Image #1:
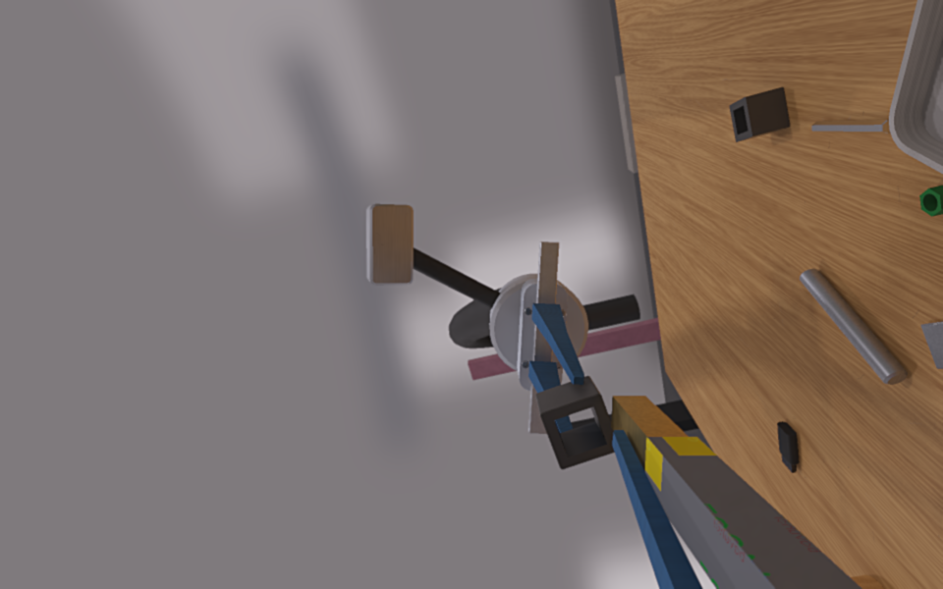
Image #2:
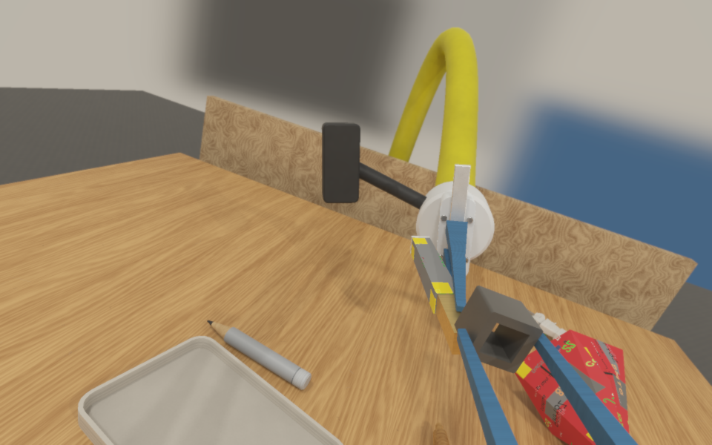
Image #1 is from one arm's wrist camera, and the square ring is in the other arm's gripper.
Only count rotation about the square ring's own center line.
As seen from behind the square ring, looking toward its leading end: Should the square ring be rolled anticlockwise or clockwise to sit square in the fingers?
Anticlockwise
